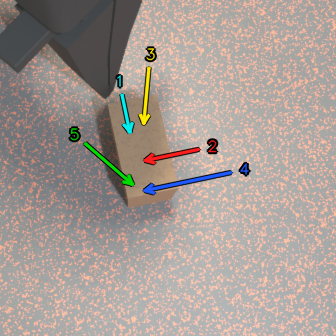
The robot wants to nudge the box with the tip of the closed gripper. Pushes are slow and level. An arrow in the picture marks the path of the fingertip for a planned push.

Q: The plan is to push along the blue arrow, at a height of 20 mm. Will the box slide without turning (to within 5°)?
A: No.
